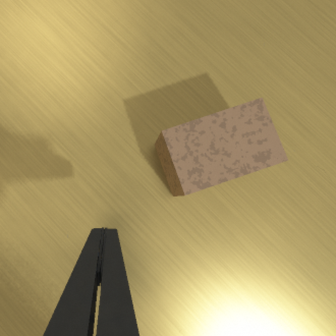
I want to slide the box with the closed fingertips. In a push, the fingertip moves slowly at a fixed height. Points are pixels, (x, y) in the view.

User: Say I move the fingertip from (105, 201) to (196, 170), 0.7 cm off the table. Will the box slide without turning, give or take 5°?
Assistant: No

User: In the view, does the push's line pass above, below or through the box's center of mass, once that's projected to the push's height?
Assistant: Below it

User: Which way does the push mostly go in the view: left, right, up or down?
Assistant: right
